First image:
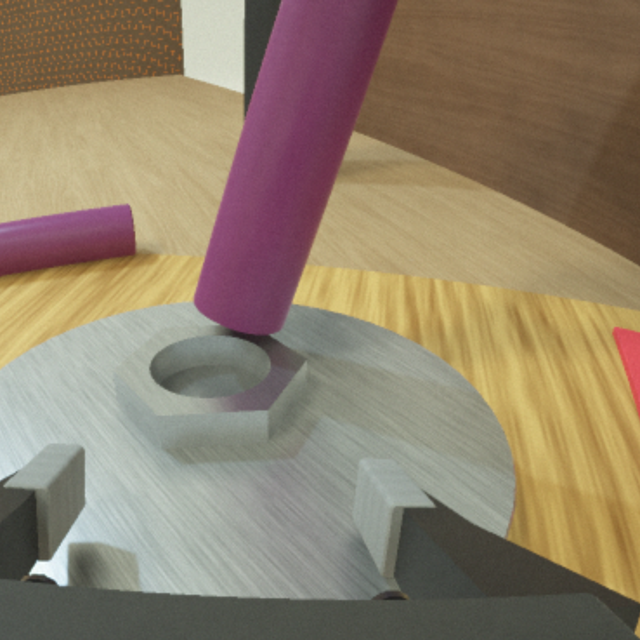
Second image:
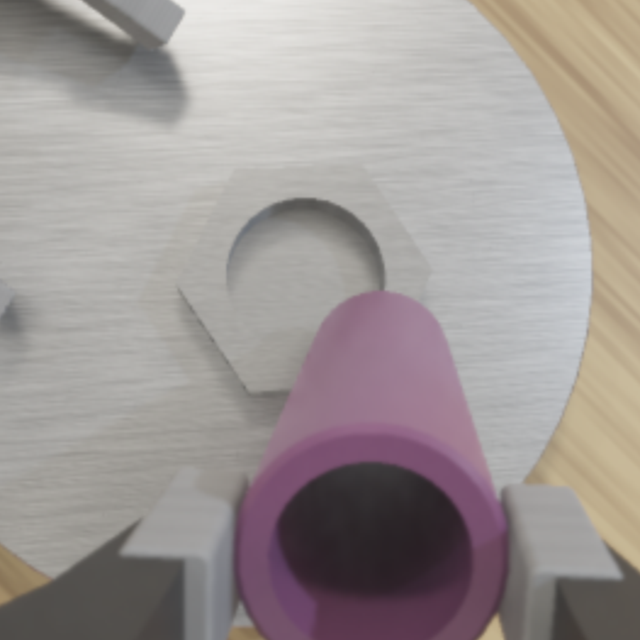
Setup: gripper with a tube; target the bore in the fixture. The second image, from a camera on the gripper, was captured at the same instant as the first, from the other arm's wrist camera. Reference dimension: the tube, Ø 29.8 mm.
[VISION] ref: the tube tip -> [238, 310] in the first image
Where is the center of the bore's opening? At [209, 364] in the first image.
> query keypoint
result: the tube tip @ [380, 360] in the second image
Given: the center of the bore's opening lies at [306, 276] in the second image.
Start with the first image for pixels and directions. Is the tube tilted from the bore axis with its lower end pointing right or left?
left

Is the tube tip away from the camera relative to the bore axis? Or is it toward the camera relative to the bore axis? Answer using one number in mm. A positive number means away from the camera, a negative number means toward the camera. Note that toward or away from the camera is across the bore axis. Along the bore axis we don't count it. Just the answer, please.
22.6

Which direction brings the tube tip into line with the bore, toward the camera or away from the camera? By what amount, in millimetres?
toward, 22.6 mm

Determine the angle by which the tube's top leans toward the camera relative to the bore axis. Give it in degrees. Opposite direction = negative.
-1

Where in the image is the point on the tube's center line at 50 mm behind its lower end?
[287, 159]

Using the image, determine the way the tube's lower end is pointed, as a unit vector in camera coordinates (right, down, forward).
[-0.27, 0.80, 0.54]

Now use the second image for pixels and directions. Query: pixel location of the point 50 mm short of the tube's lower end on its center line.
[378, 408]

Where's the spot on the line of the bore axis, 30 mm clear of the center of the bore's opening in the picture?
[315, 249]

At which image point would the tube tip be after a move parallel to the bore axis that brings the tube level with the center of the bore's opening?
[377, 362]

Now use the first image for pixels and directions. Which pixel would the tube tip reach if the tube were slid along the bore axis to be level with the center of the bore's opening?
[239, 327]
